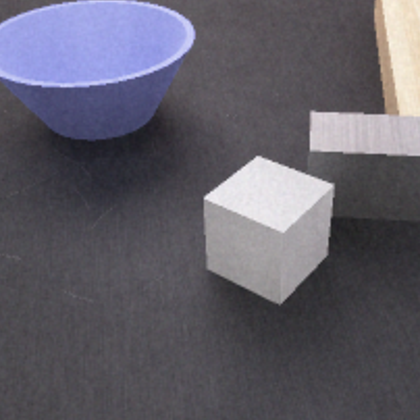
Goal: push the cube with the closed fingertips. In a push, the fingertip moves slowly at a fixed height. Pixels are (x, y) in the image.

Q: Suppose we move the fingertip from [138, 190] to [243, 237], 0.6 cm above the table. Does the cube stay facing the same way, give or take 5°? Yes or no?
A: Yes
